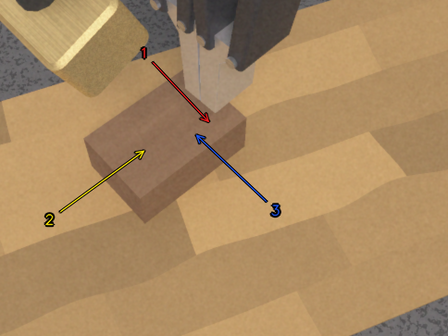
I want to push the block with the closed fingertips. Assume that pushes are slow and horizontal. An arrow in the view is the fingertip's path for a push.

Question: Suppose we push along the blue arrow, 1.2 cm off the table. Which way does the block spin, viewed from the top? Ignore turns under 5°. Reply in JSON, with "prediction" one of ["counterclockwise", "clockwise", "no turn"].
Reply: {"prediction": "counterclockwise"}
